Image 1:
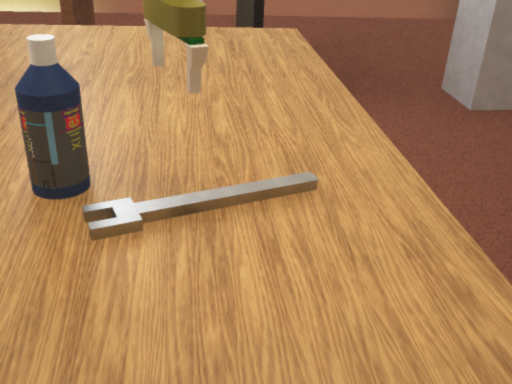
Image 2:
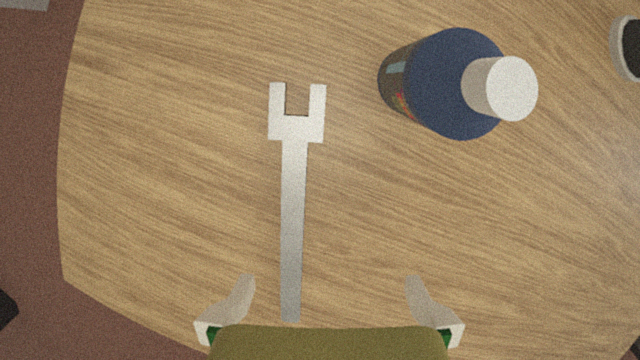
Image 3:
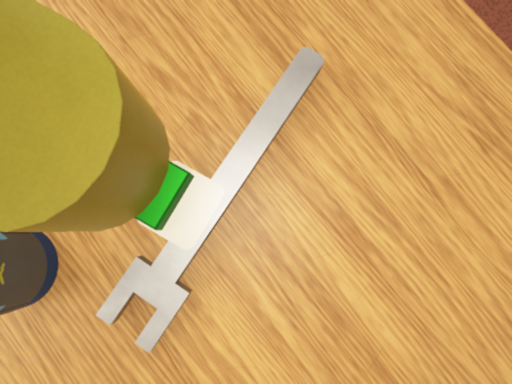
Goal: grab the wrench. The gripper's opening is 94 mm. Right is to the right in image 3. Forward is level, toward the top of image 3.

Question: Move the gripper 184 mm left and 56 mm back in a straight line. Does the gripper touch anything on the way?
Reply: Yes.
